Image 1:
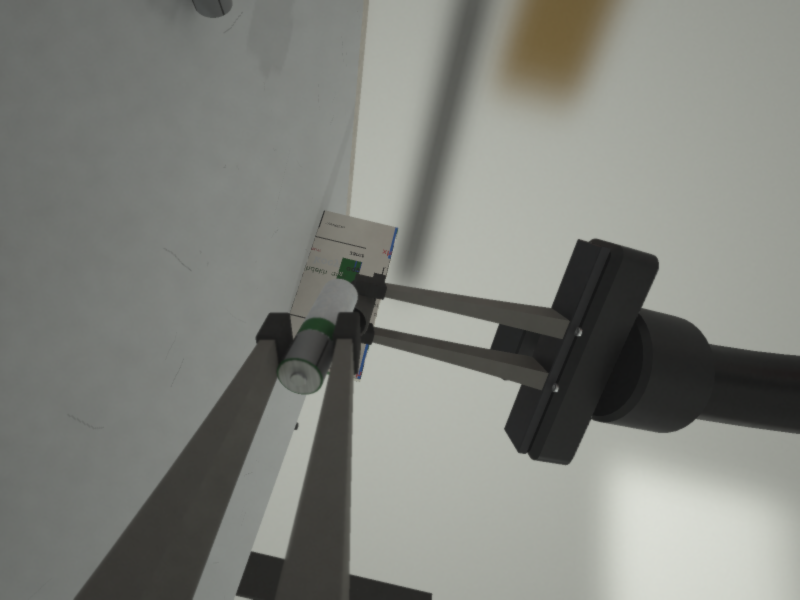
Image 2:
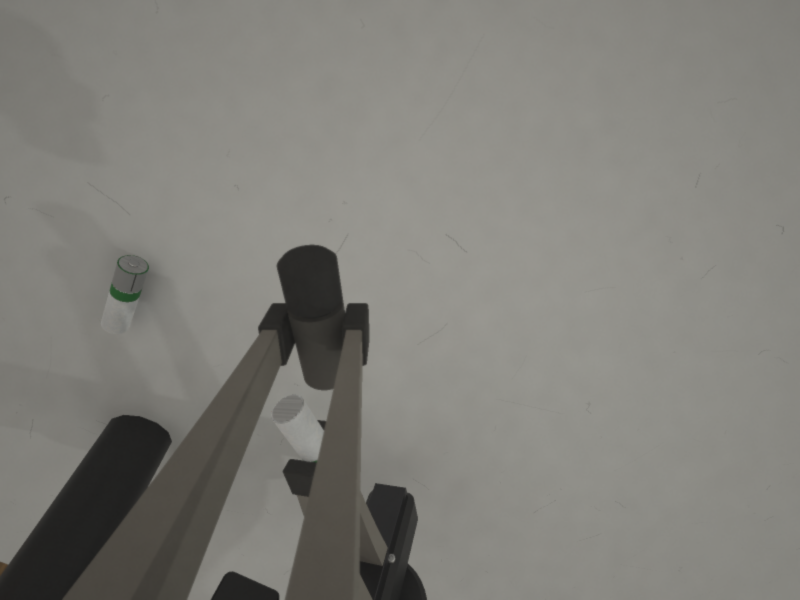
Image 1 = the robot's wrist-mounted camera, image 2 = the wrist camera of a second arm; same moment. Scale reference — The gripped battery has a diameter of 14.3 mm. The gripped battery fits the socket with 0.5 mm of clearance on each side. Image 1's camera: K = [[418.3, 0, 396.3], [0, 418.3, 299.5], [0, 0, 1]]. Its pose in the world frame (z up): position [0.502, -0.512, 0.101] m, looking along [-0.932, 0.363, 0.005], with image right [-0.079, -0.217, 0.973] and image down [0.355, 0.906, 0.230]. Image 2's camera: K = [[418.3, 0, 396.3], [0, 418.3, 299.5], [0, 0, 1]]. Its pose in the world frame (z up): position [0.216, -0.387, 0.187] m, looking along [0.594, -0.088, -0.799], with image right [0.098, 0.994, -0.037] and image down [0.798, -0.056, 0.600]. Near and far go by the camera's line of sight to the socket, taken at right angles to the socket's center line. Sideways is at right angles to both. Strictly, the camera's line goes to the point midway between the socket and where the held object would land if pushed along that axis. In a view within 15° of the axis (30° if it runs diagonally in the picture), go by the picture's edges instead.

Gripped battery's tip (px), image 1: (340, 294)
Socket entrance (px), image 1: (349, 322)
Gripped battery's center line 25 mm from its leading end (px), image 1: (322, 329)
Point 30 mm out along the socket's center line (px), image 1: (338, 349)
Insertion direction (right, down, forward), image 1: [0.04, -0.31, 0.95]
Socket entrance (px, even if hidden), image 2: (328, 372)
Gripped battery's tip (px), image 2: (287, 408)
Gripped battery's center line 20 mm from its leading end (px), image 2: (307, 436)
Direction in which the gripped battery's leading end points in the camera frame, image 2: [-0.28, -0.77, -0.58]
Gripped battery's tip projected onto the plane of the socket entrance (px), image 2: (274, 364)
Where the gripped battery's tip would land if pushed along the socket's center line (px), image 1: (349, 278)
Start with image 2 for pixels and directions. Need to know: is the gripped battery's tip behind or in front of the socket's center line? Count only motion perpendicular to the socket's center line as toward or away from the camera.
Behind
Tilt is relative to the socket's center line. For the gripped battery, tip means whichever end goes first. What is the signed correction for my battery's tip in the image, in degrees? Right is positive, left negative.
13°
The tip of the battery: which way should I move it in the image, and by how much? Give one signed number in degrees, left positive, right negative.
-13°
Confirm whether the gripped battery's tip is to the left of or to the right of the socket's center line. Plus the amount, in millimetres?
18.0 mm left
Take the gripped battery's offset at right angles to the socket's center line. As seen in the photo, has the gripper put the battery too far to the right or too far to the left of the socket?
It has put it too far to the left.
